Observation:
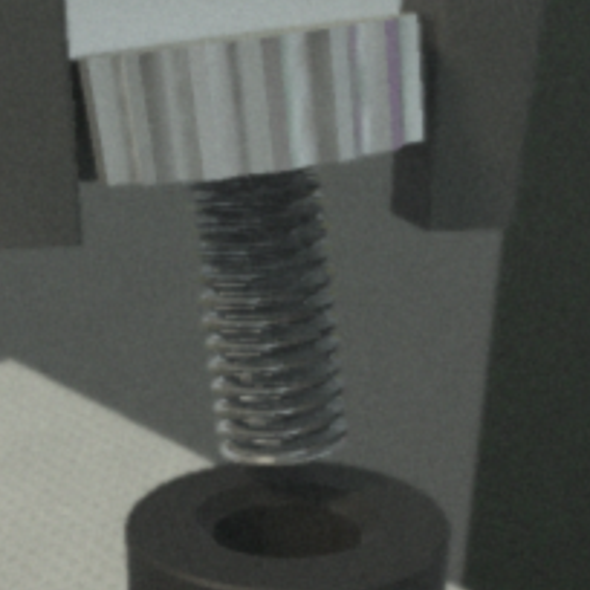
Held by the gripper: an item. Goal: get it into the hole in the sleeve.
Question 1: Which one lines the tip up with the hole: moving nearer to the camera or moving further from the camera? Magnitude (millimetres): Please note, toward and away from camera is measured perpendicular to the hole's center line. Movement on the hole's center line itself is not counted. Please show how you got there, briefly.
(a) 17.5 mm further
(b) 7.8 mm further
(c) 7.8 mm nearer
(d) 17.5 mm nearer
Tip at (284, 446), hole at (287, 517)
Gap along the axis ≈ 3.5 mm
Pushed straight in, it lands at (284, 482)
Its miss has a component of 34.4 px further from the camera
Scale that way ≈ 4.41 px/mm
Offset = 34.4 / 4.41 = 7.8 mm
Answer: c
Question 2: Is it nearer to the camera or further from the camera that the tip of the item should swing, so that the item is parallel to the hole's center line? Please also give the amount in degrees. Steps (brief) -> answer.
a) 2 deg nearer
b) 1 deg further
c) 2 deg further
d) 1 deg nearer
If it were straight, the item would be seen about 69° from end-on
It's seen about 71° from end-on
Its tail end leans 71 - 69 = 2° further from the camera, so its tip points nearer to the camera
Answer: c
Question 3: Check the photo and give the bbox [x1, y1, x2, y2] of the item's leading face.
[222, 426, 347, 469]
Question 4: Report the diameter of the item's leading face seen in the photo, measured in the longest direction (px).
126 px
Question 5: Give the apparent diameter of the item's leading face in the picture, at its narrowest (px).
41 px
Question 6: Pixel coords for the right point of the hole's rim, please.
(363, 518)
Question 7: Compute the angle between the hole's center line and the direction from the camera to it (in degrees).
66 deg
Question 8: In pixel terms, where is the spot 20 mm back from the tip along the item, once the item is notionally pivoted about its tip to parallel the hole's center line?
(288, 217)
